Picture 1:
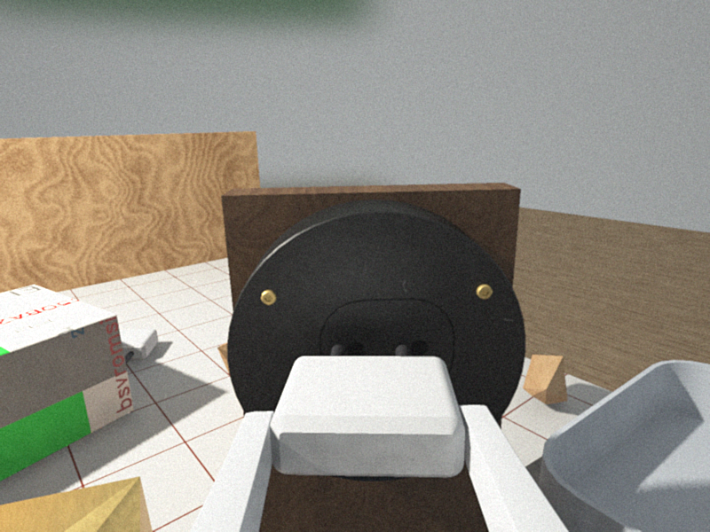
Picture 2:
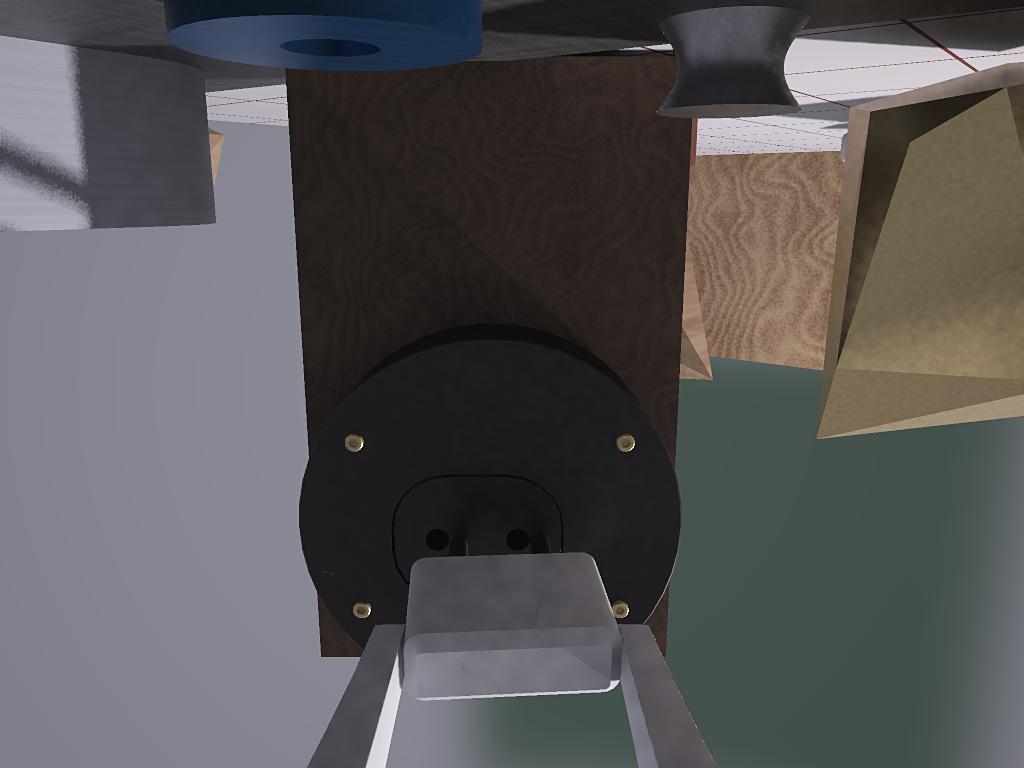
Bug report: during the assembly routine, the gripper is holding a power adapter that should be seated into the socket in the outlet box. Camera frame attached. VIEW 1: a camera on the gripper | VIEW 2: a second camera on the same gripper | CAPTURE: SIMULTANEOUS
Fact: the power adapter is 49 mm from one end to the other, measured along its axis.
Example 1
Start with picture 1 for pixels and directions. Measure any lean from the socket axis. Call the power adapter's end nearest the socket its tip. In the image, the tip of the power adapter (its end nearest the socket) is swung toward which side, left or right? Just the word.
right
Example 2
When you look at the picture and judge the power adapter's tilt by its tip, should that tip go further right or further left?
The tip should go further left.
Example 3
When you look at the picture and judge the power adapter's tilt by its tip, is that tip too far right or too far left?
The tip is too far right.
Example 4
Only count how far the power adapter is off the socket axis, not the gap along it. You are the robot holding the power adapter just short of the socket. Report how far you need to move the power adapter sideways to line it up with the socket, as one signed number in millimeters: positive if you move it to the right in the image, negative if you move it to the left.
+5.0 mm
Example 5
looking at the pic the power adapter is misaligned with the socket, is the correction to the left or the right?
to the right
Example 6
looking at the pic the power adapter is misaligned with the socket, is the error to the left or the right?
to the left
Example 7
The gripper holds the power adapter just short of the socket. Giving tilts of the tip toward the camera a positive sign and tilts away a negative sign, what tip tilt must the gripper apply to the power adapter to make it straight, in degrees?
+4°
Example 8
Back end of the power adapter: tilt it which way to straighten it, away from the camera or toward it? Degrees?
Away from the camera, 4°
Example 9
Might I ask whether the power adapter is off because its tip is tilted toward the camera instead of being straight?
No
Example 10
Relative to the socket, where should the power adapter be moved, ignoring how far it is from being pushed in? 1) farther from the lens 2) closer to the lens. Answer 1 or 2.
1
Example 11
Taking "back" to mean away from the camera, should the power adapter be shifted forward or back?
back
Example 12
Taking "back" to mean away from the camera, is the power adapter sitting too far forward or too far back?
too far forward
